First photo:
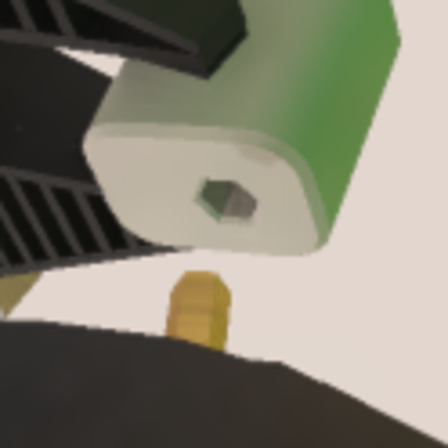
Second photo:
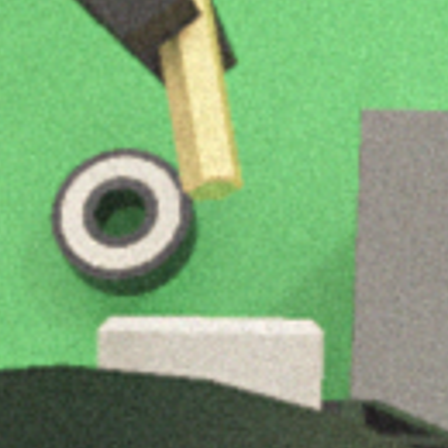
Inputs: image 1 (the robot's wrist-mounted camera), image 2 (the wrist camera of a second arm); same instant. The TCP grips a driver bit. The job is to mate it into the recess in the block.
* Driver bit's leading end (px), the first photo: (201, 289)
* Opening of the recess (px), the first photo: (227, 202)
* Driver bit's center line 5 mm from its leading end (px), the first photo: (197, 322)
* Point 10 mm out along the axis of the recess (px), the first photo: (196, 277)
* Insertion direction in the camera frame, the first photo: [0.31, -0.84, 0.45]
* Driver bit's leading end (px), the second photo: (213, 190)
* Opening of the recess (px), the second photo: (223, 318)
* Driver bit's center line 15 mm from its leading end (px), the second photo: (190, 57)
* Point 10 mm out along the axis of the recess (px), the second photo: (225, 214)
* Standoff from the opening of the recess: 12.4 mm
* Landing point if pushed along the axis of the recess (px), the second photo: (211, 318)
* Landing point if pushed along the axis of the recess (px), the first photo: (240, 195)

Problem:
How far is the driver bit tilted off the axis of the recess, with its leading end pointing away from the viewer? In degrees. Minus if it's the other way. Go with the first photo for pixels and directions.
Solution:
19

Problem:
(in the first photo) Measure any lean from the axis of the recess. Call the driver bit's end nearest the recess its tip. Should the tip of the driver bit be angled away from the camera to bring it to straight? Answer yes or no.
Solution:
no

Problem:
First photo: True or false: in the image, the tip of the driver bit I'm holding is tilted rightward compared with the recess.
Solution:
False

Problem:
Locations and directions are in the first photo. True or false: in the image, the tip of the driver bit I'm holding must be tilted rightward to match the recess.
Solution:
True

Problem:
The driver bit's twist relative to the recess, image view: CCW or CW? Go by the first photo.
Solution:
CW

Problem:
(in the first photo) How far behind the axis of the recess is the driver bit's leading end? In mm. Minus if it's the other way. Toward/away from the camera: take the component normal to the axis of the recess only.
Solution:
-2.1

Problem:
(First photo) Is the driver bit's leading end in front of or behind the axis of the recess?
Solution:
In front
